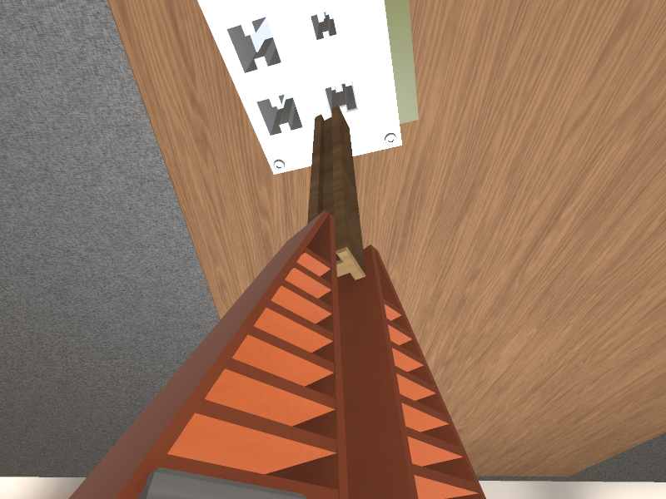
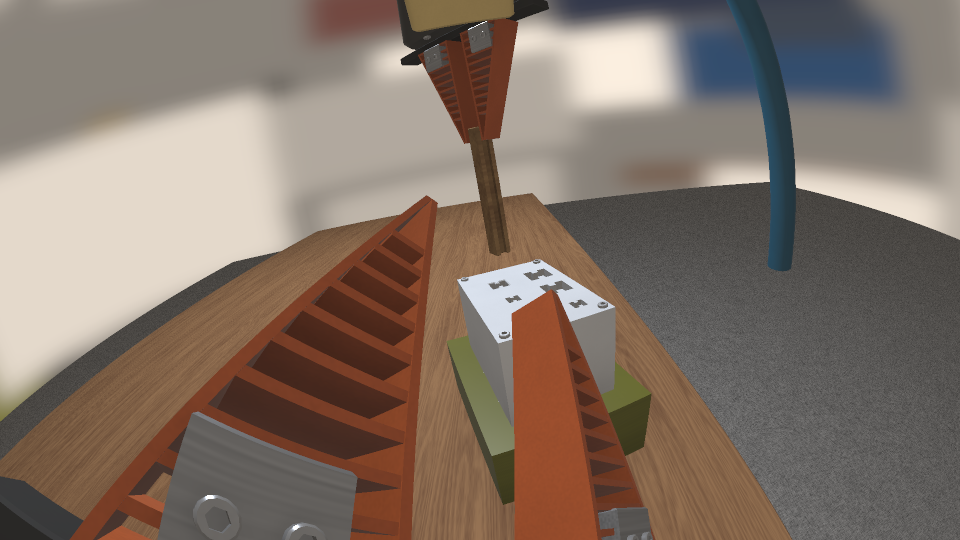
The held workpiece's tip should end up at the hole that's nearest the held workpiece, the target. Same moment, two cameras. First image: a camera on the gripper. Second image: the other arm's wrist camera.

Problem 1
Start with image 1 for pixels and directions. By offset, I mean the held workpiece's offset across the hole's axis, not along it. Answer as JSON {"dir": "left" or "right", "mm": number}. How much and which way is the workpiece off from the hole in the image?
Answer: {"dir": "left", "mm": 4.3}

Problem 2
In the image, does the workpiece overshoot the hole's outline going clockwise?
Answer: No.

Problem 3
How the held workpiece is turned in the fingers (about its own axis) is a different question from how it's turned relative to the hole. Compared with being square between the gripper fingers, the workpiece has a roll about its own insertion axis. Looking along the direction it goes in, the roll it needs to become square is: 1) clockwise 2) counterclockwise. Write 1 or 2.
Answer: 2

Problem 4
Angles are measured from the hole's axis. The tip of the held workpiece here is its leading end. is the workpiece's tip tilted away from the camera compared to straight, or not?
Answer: yes

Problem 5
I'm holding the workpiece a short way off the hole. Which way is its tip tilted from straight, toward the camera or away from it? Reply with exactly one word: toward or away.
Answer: away

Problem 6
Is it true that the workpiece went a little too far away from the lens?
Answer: Yes
